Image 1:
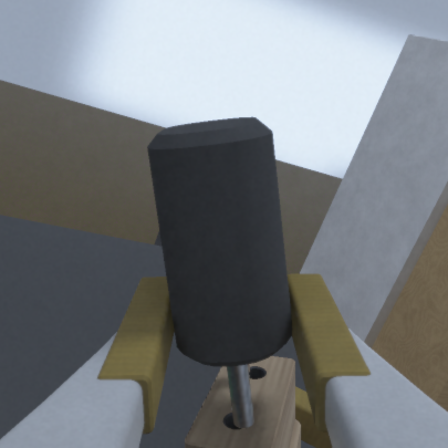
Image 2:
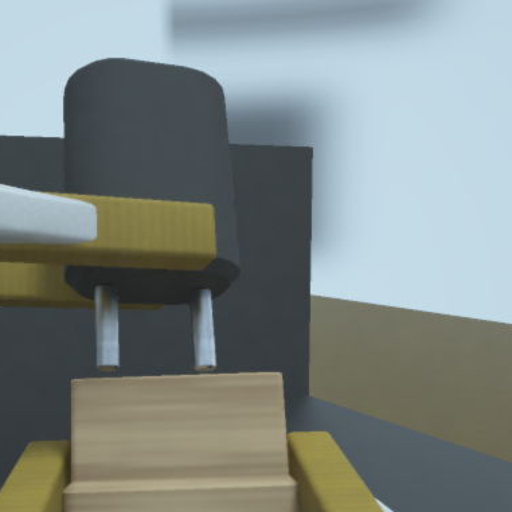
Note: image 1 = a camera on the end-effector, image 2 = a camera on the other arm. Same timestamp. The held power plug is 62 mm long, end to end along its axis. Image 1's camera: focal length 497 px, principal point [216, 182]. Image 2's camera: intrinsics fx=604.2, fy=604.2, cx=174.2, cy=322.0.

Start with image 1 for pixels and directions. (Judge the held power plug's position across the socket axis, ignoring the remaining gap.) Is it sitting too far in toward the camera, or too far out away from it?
Too far in toward the camera
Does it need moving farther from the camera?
Yes.
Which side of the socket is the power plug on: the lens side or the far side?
the lens side
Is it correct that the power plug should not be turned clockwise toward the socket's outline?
No
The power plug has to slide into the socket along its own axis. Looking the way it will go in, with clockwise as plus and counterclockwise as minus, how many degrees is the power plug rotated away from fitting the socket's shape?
-15°
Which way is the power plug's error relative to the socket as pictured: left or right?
Left
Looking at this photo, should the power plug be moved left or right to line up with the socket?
It should be moved right.
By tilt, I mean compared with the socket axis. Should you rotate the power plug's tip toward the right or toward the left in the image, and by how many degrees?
Toward the left, 5°
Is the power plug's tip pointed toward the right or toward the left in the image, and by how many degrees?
Toward the right, 5°
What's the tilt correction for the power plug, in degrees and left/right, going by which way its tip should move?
5° left
